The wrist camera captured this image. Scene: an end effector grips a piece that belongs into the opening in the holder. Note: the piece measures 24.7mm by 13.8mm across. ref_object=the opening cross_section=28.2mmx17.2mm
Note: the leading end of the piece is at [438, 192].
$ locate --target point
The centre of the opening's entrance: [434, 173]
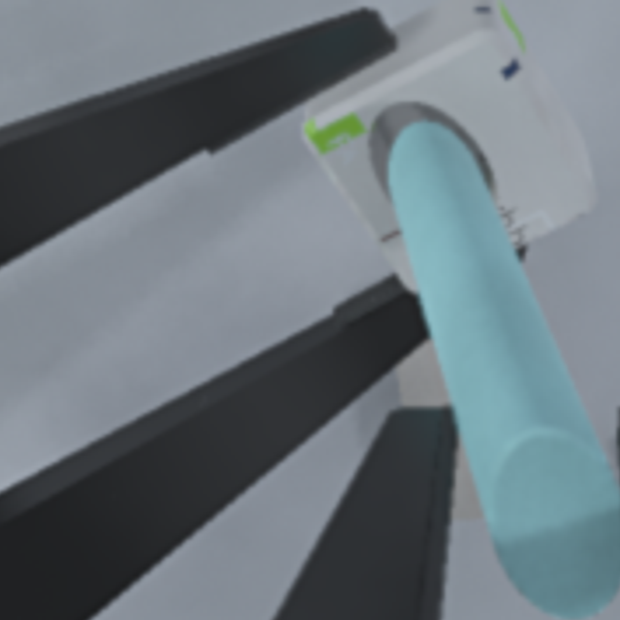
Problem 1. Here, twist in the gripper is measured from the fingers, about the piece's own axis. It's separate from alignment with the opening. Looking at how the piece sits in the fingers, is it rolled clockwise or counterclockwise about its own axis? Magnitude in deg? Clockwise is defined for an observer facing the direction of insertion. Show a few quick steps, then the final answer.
Across its leading end, its midline runs from [398, 206] to [477, 178]
Square in the fingers, that would run from [396, 196] to [479, 188]
So it's rolled about 16° counterclockwise
Answer: counterclockwise, 16°

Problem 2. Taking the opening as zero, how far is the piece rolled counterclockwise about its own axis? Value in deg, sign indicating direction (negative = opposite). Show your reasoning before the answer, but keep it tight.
Across its leading end, its midline runs from [398, 206] to [477, 178]
Matched to the opening, that would run from [402, 214] to [474, 170]
So it's rolled about 13° clockwise
Answer: -13

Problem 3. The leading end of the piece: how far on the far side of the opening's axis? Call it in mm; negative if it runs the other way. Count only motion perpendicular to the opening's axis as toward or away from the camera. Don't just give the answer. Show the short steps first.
Leading end at [438, 192], opening at [434, 173]
Gap along the axis ≈ 11.8 mm
Pushed straight in, it lands at [436, 154]
Its miss has a component of 18.9 px to the near side
Scale that way ≈ 5.54 px/mm
Offset = 18.9 / 5.54 = 3.4 mm
Answer: -3.4

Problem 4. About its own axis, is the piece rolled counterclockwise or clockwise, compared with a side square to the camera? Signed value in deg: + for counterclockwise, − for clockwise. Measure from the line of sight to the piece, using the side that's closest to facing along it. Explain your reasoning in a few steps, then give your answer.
Across its leading end, its midline runs from [398, 206] to [477, 178]
Square to the camera, that would run from [399, 207] to [477, 178]
So it's rolled about 1° clockwise
Answer: -1

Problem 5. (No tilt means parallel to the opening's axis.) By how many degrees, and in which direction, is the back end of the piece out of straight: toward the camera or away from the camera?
4°, toward the camera

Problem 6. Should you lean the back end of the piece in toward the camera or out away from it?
away
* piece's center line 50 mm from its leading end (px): [505, 375]
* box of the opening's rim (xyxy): [368, 101, 498, 242]
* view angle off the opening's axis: 29°
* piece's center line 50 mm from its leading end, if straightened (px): [448, 407]
